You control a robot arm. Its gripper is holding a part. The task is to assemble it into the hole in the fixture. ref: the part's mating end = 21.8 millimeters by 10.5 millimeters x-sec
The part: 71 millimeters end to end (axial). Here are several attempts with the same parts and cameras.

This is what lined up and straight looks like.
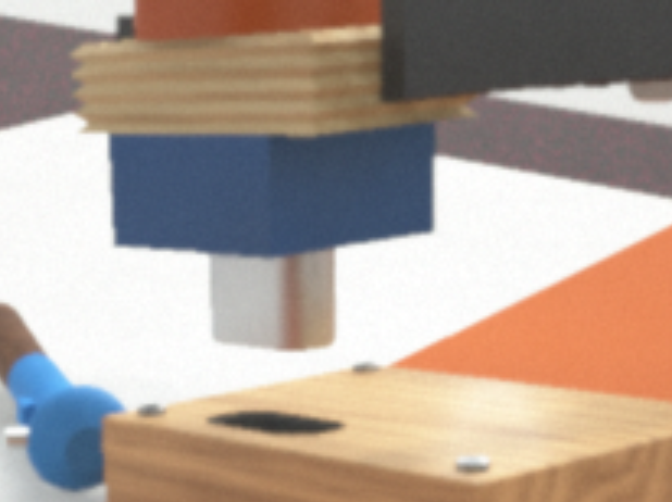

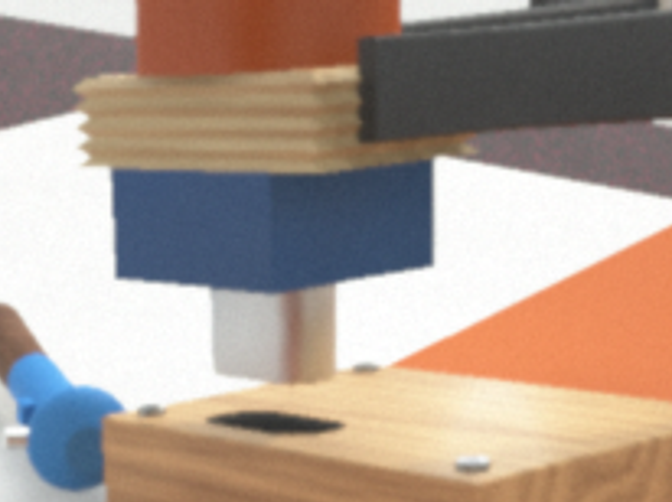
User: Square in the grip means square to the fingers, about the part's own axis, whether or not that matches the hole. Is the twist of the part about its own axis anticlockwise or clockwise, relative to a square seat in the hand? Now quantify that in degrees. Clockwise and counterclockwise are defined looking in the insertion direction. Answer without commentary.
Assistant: 8° anticlockwise
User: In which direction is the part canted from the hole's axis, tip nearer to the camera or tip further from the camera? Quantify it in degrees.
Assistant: 0°
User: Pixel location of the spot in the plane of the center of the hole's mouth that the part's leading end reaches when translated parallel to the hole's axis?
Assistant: (274, 422)

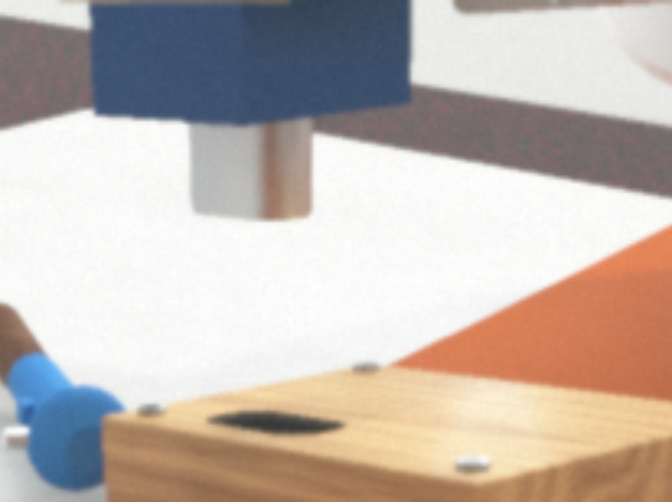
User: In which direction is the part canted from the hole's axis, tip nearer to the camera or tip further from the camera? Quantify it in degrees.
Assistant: 3° further
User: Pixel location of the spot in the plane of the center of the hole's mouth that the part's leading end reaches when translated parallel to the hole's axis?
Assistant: (256, 411)

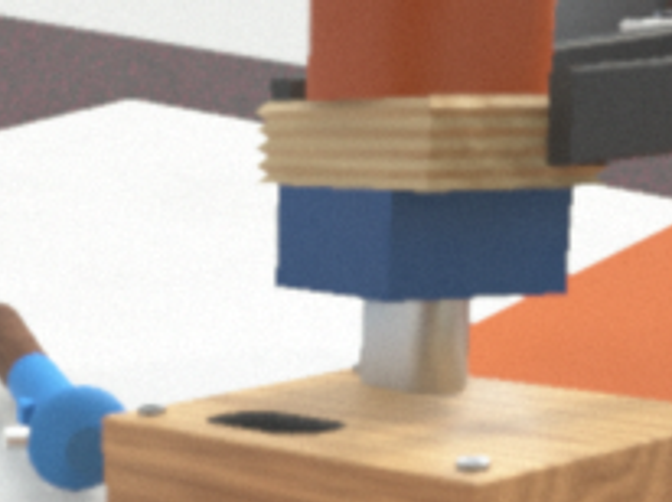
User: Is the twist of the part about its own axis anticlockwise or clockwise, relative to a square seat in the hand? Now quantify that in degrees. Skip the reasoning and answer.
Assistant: 14° clockwise
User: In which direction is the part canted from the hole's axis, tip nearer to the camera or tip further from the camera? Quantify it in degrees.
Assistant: 3° nearer
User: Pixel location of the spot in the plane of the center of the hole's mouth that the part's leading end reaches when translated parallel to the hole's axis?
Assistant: (411, 390)
